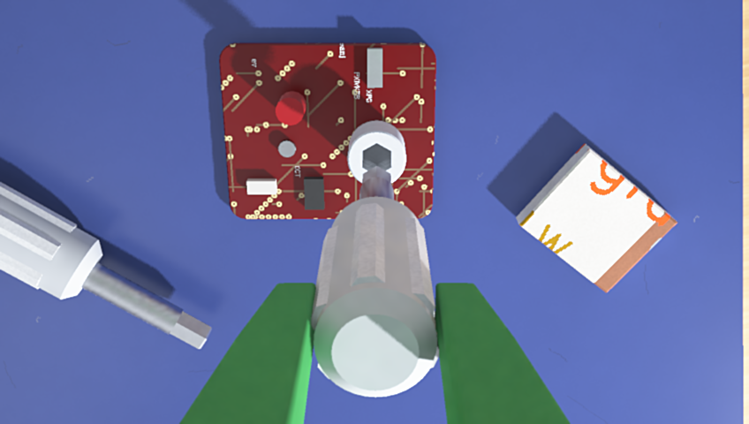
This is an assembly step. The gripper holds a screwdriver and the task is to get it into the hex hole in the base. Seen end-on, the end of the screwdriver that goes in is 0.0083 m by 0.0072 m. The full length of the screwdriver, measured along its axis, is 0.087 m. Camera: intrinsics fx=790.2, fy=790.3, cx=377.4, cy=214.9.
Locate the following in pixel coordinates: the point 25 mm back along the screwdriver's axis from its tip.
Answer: (376, 214)
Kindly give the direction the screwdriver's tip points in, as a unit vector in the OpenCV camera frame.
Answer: [0.00, -0.35, 0.94]
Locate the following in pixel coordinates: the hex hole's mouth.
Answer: (376, 159)
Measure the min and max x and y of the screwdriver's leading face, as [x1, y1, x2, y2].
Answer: [364, 168, 388, 193]
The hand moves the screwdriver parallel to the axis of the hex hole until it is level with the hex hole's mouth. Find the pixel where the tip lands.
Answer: (376, 170)
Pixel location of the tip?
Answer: (376, 180)
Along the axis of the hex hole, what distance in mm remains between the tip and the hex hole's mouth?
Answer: 8.9 mm
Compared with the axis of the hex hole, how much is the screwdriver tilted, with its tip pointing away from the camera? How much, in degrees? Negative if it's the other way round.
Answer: 1
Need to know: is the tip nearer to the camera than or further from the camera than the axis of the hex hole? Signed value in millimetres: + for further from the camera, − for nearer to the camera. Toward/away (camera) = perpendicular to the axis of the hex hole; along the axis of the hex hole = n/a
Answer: 3.0
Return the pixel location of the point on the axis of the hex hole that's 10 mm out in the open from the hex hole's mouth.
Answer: (376, 171)
